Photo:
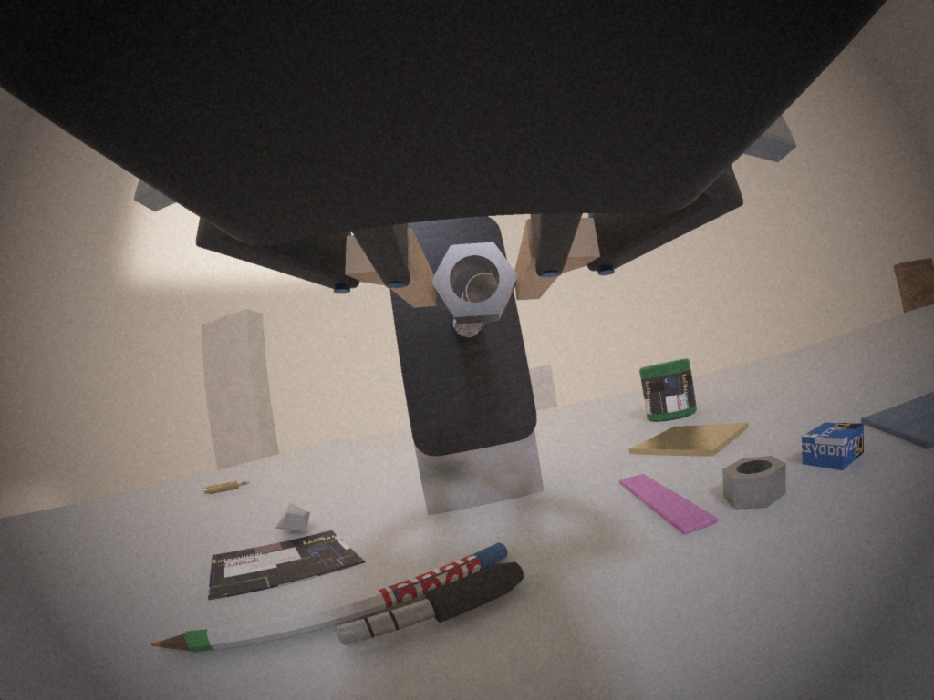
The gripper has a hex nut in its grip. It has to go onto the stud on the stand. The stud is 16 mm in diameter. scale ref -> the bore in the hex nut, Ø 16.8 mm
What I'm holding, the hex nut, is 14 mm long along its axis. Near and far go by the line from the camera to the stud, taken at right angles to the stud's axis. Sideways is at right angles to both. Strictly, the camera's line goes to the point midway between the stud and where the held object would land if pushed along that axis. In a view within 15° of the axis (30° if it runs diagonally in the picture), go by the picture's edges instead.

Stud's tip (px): [485, 291]
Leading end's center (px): [475, 289]
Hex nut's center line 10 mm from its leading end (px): [474, 281]
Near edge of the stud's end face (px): [477, 307]
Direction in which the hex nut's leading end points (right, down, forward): [0.05, 0.10, 0.99]
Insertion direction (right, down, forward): [-0.11, 0.13, 0.99]
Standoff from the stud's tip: 3.8 mm
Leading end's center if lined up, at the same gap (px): [487, 288]
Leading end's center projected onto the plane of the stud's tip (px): [474, 292]

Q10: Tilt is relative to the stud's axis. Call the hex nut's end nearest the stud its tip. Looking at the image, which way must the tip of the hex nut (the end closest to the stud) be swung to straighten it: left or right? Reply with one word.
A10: left

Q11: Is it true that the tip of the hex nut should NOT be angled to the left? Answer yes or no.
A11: no

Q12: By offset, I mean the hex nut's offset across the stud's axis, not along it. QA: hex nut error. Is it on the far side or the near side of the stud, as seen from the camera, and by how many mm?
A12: Near side, 2.2 mm

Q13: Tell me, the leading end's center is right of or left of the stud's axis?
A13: Left

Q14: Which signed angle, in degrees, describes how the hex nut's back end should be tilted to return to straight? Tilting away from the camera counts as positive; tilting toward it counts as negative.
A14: +5°
